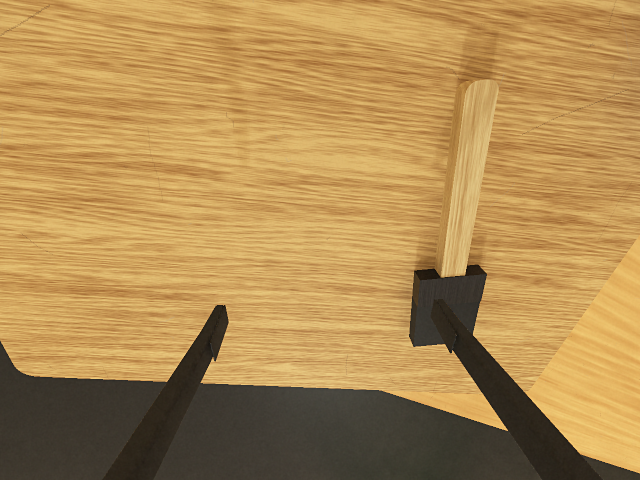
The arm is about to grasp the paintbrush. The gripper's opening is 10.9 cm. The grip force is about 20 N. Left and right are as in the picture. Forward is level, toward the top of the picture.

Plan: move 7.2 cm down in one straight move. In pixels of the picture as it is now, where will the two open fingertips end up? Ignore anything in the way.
(251, 246) and (395, 243)

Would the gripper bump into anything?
Yes.

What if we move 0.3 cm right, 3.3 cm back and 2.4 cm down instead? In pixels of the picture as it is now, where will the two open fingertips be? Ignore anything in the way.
(248, 326) and (413, 322)

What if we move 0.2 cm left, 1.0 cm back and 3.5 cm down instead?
(239, 287) and (405, 283)

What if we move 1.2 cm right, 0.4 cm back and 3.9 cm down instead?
(261, 276) and (426, 272)

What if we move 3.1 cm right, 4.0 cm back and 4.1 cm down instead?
(292, 315) and (442, 311)

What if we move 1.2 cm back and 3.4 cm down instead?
(242, 291) and (409, 287)

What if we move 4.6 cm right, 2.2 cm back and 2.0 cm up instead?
(315, 372) and (526, 364)

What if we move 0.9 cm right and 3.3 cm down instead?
(254, 276) and (426, 272)
